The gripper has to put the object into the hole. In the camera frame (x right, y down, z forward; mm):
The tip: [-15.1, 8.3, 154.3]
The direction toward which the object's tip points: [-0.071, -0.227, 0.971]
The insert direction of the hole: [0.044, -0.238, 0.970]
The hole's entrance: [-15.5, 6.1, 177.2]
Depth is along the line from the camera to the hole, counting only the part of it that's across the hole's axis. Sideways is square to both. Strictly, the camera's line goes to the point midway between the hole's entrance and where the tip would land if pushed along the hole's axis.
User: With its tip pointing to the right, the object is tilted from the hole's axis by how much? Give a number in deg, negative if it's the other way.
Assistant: -6
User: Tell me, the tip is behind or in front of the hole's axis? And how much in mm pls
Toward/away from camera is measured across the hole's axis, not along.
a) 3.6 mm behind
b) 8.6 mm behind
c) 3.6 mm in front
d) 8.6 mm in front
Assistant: c
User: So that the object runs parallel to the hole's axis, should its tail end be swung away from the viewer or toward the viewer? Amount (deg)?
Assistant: Away, 3°
